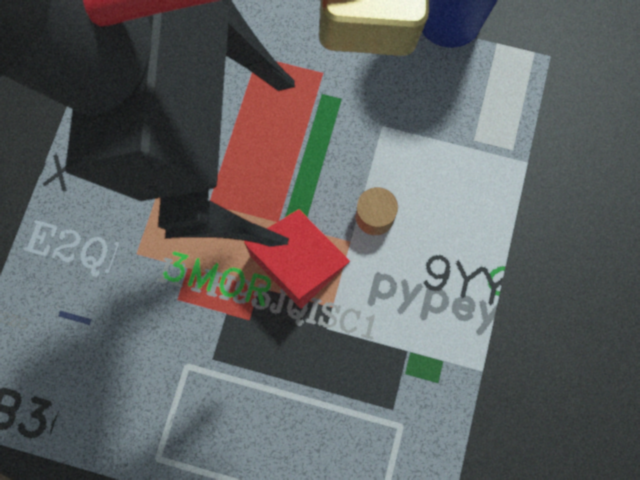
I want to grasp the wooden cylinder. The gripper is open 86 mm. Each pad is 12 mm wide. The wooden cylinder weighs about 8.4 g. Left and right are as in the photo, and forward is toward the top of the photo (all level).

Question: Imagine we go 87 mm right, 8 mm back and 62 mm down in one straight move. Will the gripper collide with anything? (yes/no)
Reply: no
